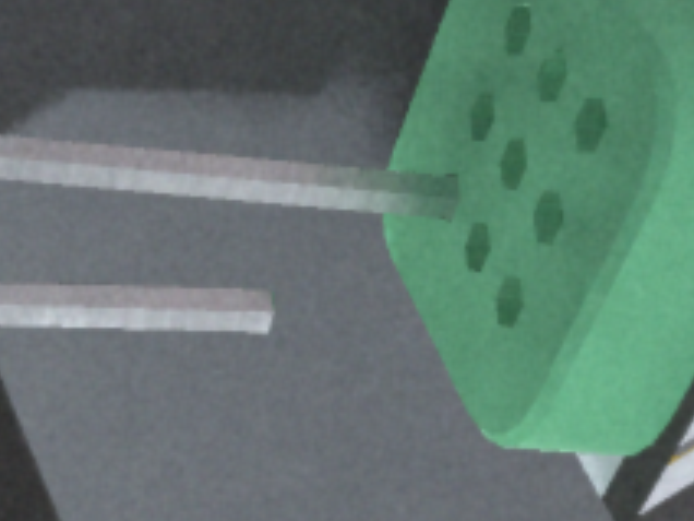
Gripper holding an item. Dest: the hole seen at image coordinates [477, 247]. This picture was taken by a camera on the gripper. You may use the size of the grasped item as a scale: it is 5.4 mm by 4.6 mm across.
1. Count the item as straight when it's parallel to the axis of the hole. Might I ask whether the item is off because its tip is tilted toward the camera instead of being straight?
Yes
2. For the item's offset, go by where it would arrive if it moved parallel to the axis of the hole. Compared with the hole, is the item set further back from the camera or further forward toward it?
Further back
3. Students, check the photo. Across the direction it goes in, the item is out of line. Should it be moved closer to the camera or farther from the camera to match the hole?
Closer
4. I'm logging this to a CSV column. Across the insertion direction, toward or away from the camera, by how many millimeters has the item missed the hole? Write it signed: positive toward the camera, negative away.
-8
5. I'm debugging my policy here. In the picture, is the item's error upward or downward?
Downward
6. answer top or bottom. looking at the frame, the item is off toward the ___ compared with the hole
bottom
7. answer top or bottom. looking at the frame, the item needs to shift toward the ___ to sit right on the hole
top
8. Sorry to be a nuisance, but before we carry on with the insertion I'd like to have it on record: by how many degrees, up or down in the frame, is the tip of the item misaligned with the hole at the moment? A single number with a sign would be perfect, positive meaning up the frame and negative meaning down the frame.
+3°
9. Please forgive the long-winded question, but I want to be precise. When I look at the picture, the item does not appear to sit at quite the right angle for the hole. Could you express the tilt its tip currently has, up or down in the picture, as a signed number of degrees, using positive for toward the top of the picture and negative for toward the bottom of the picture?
+3°
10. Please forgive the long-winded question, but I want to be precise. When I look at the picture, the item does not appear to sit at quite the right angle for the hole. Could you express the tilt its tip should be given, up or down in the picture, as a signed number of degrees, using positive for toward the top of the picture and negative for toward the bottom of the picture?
-3°
